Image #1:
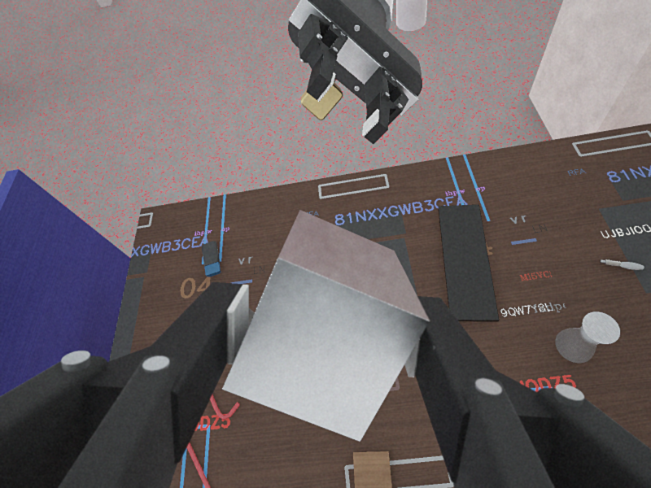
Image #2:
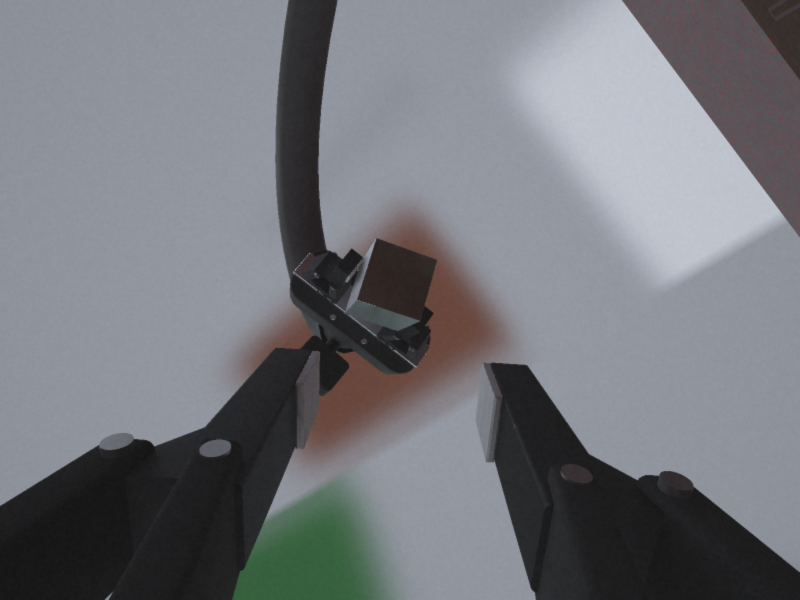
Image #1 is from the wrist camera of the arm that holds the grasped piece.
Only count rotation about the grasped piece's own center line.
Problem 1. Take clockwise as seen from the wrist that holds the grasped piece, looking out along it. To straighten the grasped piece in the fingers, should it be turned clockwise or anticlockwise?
Anticlockwise

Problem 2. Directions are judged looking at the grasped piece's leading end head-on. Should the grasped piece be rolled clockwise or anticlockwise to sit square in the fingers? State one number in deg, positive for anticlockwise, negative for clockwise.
-20.0

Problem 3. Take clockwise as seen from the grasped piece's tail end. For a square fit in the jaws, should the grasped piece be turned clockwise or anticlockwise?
Anticlockwise

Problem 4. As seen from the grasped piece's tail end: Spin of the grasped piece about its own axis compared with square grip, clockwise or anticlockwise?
Clockwise
